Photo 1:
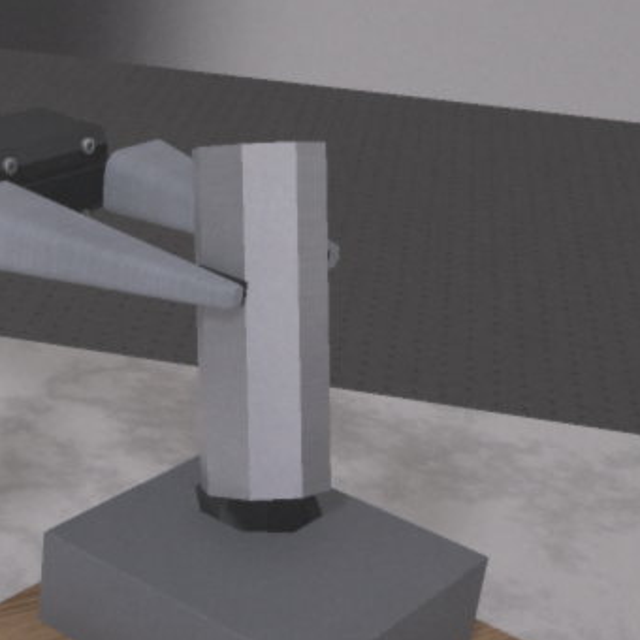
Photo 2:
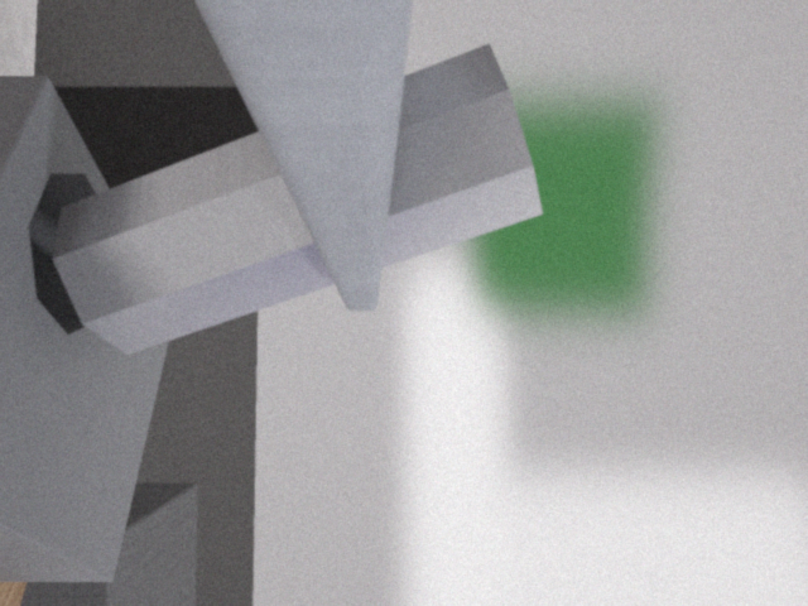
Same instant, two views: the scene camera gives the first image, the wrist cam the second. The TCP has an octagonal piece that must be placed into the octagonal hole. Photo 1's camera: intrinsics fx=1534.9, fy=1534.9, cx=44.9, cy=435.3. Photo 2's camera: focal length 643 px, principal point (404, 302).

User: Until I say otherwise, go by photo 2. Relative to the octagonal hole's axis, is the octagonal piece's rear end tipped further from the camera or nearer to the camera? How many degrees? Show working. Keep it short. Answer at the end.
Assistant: If it were straight, the octagonal piece would be seen about 66° from end-on
It's seen about 59° from end-on
Its rear end leans 66 - 59 = 7° nearer to the camera, so its tip points further from the camera
=> Nearer, 7 degrees

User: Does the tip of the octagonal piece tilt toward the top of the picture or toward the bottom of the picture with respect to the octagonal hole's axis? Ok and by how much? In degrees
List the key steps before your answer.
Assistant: Tip at (112, 277)
50 mm back along its center line: (317, 203)
If it were straight, that would be at (335, 277)
The difference has a component of 73.0 px toward the top of the picture
At about 4.61 px/mm, that's 73.0 / 4.61 = 15.8 mm
Its rear end leans asin(15.8 / 50) = 18° that way, so its tip points toward the bottom of the picture
=> Down, 18 degrees

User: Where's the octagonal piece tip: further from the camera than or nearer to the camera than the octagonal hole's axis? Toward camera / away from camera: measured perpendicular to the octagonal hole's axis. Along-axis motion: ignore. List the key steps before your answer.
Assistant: Photo 2: tip at (112, 277), octagonal hole at (76, 252)
Photo 1: tip at (265, 488), octagonal hole at (257, 500)
Let g be the gap along the axis, d the offset away from photo 2's camera, and s the offset downward in photo 2
s ≈ 5.5 mm
In photo 2 it looks 6.9 mm out along the axis: 0.89 g + 0.45 d - 0.01 s = 6.9
In photo 1 it looks 1.5 mm across the axis (right is positive): 1.0 d + 0.07 s = 1.5
Solving: g = 7.3 mm, d = 1.1 mm
=> Further

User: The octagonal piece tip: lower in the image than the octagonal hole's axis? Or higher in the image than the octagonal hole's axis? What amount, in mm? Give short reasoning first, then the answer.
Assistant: Tip at (112, 277), octagonal hole at (76, 252)
Gap along the axis ≈ 7.3 mm
Pushed straight in, it lands at (79, 277)
Its miss has a component of 25.0 px toward the bottom of the picture
Scale that way ≈ 4.5 px/mm
Offset = 25.0 / 4.5 = 5.6 mm
=> Lower, 5.6 mm
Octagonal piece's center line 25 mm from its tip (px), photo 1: (263, 398)
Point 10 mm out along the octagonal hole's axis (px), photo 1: (262, 469)
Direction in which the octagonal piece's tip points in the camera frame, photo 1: [0.04, 0.99, 0.14]
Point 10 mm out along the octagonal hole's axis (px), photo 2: (121, 252)
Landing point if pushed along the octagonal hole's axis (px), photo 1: (262, 510)

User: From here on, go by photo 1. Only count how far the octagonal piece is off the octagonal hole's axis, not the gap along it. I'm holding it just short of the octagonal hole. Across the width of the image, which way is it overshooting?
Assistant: To the right.

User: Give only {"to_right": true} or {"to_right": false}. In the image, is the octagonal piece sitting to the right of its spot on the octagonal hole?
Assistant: {"to_right": true}
